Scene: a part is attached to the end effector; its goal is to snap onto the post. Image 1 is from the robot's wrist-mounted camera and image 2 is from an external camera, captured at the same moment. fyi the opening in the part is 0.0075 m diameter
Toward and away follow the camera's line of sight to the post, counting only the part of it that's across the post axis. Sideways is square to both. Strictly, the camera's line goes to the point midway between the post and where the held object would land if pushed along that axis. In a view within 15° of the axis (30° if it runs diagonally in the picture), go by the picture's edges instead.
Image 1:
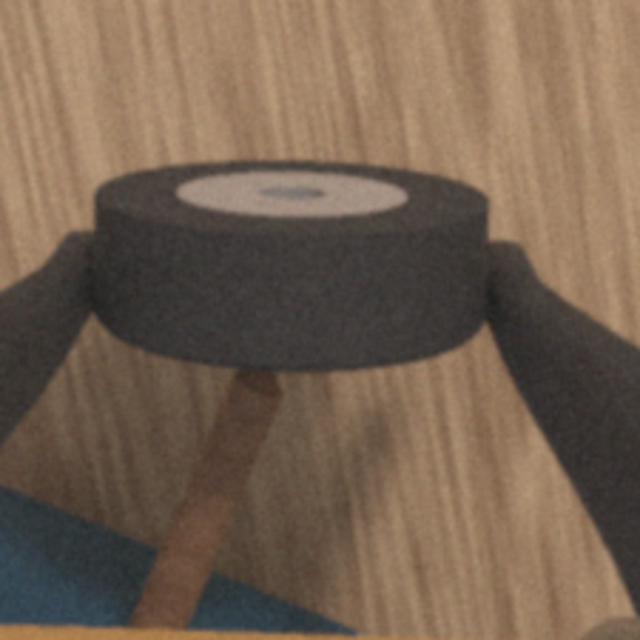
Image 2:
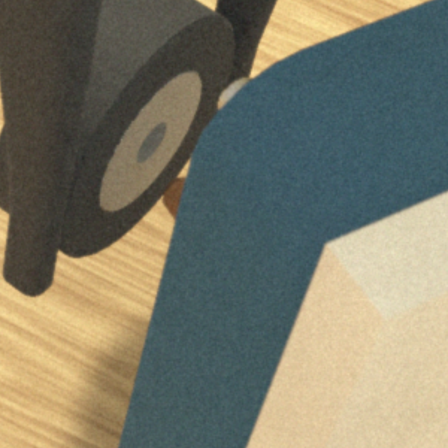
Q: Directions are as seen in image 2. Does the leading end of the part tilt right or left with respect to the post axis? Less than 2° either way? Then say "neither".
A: Right

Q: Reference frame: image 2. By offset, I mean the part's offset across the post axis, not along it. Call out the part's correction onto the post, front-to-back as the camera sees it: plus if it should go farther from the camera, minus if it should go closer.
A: +1.2 mm

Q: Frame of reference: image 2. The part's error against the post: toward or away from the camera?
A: Toward

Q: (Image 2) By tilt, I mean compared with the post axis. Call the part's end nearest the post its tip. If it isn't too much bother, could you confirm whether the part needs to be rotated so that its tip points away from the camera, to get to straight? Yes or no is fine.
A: No
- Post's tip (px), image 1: [263, 372]
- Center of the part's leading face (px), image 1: [289, 317]
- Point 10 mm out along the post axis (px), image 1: [296, 294]
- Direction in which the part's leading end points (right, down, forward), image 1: [-0.02, 0.99, 0.17]
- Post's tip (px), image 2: [175, 184]
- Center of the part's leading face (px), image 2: [151, 143]
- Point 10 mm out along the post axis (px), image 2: [141, 139]
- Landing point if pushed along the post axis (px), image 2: [177, 178]
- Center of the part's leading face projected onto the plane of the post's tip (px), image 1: [264, 377]
